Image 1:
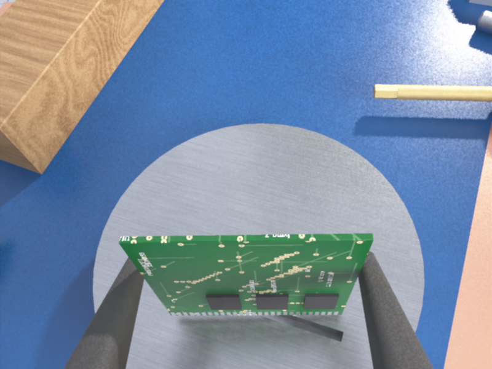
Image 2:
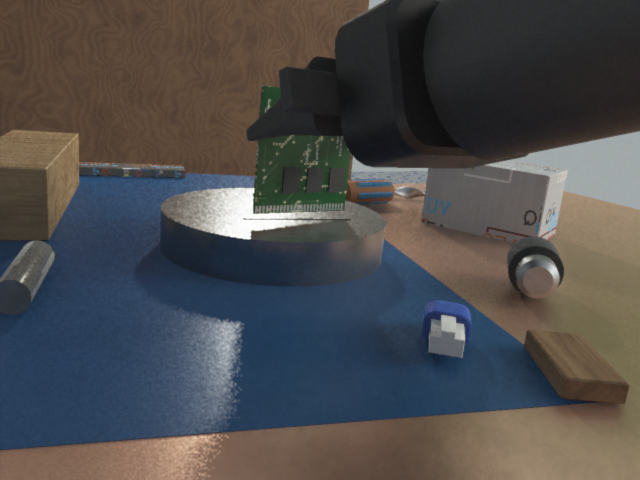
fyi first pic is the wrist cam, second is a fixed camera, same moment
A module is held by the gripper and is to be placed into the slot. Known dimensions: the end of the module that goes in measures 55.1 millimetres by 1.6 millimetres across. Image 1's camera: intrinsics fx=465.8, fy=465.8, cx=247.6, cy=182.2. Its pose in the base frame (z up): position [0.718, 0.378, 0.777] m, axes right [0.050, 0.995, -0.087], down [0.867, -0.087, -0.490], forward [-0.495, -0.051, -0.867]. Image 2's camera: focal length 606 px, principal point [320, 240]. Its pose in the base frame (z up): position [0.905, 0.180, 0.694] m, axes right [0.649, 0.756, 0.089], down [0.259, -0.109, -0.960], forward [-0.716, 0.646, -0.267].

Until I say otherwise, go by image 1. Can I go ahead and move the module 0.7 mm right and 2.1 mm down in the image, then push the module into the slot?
Not yet. That move goes the wrong way. Roll the module 19° clockwise, as seen from its top. Move the module 0.7 mm right and 2.1 mm up in the image. Then guide it straight in.
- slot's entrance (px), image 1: [258, 309]
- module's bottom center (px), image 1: [255, 312]
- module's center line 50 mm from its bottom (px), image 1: [246, 253]
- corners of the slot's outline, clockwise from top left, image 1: [183, 280], [343, 331], [341, 342], [179, 289]
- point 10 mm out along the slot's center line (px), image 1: [256, 301]
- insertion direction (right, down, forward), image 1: [0.09, 0.49, 0.87]
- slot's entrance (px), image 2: [298, 219]
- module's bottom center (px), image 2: [300, 212]
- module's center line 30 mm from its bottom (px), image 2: [306, 151]
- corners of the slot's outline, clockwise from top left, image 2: [242, 218], [349, 219], [352, 220], [243, 219]
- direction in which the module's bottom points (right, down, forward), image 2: [-0.10, 0.97, 0.23]
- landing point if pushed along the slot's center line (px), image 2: [300, 220]
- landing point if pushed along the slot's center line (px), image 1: [256, 316]
